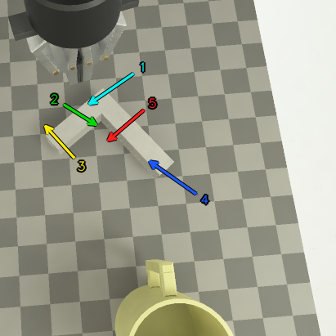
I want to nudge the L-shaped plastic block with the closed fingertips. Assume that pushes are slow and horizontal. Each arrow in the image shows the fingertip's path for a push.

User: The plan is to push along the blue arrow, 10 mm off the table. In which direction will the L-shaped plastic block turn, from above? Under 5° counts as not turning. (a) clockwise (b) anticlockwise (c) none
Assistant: c
